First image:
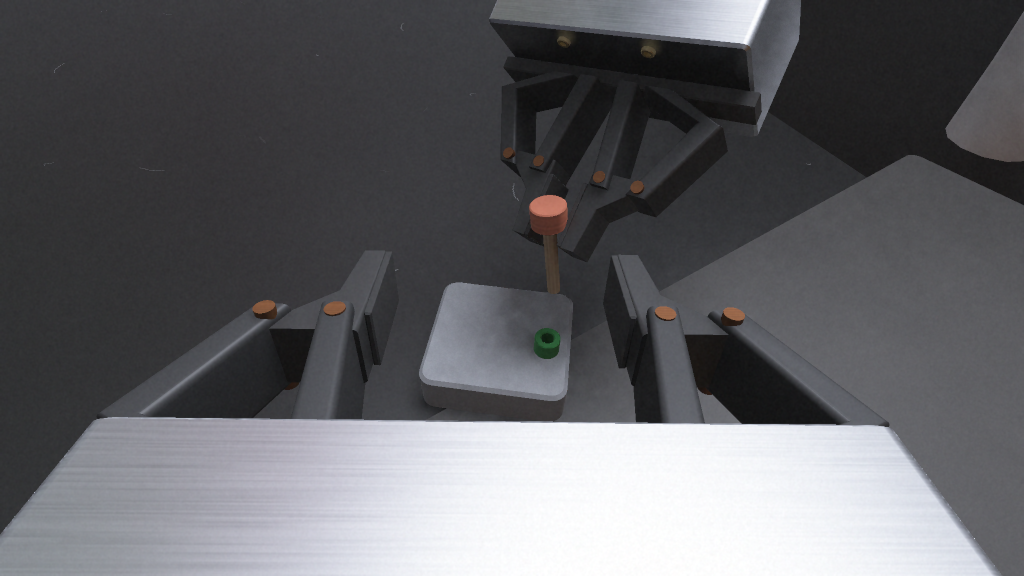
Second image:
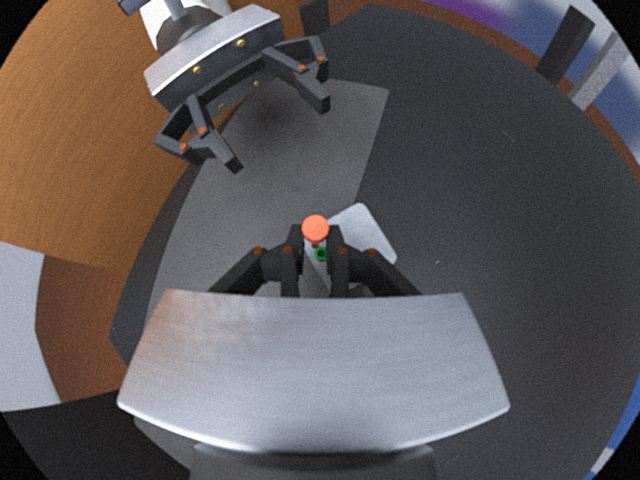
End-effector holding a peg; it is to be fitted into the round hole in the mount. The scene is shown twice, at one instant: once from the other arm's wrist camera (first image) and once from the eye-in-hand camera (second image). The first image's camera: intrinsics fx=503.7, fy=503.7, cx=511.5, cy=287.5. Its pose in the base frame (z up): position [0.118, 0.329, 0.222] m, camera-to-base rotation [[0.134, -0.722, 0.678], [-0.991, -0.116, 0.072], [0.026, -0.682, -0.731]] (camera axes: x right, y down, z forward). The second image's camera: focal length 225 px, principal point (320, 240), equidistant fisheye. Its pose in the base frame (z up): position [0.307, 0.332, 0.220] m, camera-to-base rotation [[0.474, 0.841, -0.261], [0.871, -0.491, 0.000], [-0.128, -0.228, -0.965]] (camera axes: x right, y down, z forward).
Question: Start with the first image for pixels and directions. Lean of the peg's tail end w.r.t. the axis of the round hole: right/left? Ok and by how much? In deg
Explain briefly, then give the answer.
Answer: Tip at (553, 289)
30 mm back along its center line: (549, 233)
If it were straight, that would be at (560, 236)
The difference has a component of 11.0 px left
At about 2.59 px/mm, that's 11.0 / 2.59 = 4.2 mm
Its tail end leans asin(4.2 / 30) = 8° that way, so its tip points right
Final answer: Left, 8°
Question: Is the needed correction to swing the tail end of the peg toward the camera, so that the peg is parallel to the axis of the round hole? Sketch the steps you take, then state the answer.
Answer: If it were straight, the peg would be seen about 43° from end-on
It's seen about 47° from end-on
Its tail end leans 47 - 43 = 4° away from the camera, so its tip points toward the camera
Final answer: Yes
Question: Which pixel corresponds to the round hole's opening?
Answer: (547, 337)
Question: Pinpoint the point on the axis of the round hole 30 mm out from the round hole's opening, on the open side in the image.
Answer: (553, 295)
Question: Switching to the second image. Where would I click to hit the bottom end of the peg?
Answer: (315, 245)
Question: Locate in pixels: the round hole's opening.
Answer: (321, 253)
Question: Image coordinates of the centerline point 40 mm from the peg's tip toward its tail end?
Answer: (315, 228)
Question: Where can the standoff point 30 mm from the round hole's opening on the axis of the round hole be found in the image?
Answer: (316, 246)
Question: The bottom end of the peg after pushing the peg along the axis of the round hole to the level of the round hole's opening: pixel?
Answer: (321, 253)
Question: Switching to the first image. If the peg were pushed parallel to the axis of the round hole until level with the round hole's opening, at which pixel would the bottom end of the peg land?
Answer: (547, 337)
